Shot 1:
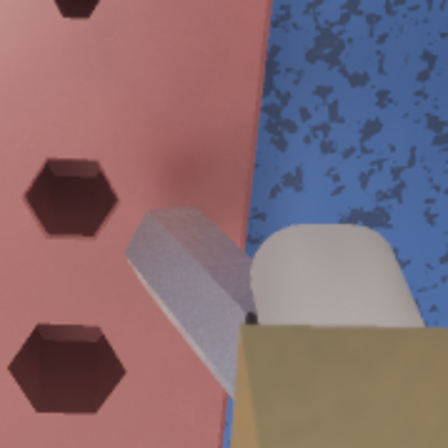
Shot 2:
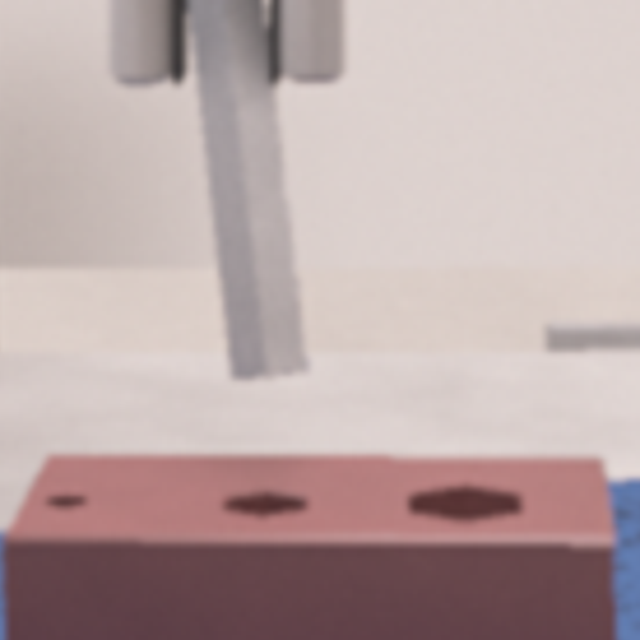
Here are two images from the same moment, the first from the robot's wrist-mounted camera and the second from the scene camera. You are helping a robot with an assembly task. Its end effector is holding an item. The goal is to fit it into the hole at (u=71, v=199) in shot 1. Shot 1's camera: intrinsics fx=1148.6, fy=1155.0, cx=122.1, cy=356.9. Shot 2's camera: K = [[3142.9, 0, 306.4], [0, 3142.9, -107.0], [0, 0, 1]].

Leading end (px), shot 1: (170, 248)
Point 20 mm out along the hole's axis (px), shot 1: (67, 244)
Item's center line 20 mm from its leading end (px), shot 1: (206, 287)
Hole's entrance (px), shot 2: (265, 502)
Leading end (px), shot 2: (270, 376)
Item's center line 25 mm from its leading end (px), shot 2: (255, 251)
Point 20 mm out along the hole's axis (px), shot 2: (263, 401)
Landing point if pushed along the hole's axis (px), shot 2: (271, 476)
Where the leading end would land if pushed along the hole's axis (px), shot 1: (166, 203)
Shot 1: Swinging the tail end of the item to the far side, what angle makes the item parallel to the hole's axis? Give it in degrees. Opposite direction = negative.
+6
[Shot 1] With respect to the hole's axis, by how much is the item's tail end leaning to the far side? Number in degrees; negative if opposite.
-6
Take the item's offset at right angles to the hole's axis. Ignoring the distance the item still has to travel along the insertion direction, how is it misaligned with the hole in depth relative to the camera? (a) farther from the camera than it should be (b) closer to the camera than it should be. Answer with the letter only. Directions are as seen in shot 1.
a
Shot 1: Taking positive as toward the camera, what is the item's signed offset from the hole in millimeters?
-1.0 mm
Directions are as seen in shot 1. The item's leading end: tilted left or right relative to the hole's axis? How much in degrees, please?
15° left
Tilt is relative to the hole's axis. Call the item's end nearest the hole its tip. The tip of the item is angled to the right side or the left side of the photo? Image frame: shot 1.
It is angled to the left side.
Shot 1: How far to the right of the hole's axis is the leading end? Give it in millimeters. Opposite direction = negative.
+18.4
